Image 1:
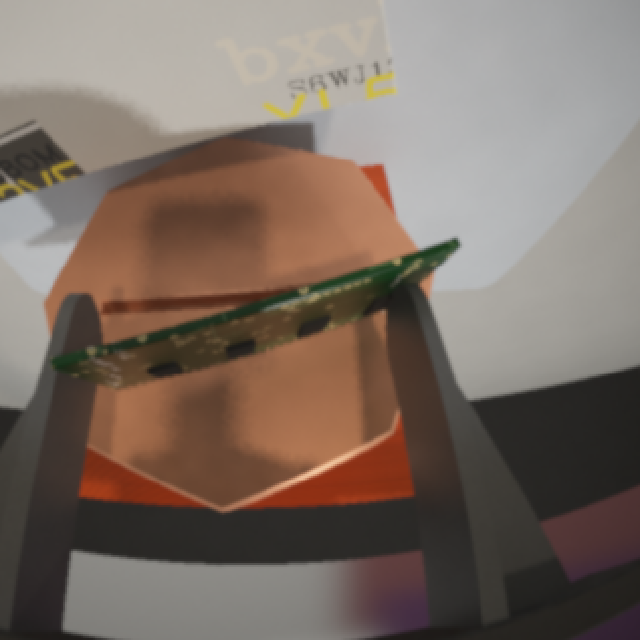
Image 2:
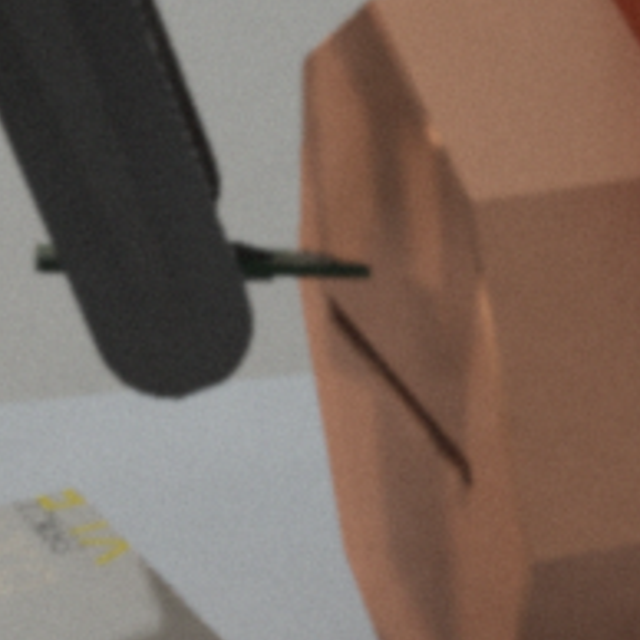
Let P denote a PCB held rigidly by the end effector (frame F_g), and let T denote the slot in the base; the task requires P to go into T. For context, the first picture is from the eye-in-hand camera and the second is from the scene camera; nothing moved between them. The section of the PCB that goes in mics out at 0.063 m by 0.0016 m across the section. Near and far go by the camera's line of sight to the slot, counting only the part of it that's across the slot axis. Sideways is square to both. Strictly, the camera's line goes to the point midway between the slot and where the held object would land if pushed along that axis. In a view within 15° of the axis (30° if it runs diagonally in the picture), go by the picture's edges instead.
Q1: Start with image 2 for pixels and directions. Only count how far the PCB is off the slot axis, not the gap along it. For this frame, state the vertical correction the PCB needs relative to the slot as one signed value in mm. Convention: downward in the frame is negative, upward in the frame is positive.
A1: -16 mm
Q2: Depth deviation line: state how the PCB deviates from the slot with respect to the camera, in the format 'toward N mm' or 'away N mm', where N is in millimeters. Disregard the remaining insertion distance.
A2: away 3 mm
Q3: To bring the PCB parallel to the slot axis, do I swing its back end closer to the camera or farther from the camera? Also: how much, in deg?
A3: 6° closer
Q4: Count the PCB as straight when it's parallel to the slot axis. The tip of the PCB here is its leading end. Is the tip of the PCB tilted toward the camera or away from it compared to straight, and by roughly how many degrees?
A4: Toward the camera, 6°
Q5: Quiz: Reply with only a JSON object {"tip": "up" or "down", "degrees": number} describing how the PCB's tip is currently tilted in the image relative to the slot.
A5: {"tip": "down", "degrees": 10}
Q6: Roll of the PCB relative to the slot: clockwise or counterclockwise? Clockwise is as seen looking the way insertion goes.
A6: Counterclockwise
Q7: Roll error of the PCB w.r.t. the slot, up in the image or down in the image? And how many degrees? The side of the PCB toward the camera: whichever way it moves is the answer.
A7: 15° up
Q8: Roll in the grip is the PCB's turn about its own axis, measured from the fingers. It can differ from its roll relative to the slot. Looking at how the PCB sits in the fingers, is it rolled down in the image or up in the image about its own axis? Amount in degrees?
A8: 15° up
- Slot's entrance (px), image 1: (225, 299)
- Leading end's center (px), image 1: (259, 349)
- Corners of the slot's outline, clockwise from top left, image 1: (101, 301), (362, 280), (364, 293), (100, 313)
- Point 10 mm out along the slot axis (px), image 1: (216, 281)
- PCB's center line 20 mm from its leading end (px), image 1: (262, 330)
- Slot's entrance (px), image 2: (392, 385)
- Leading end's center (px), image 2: (338, 262)
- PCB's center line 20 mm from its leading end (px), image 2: (176, 259)
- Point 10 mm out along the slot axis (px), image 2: (314, 398)
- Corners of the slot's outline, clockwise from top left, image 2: (326, 294), (470, 466), (472, 493), (328, 317)
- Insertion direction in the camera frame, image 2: [0.94, -0.16, 0.29]
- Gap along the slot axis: 4 mm
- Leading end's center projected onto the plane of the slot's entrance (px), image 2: (367, 258)
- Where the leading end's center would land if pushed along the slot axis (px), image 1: (261, 354)
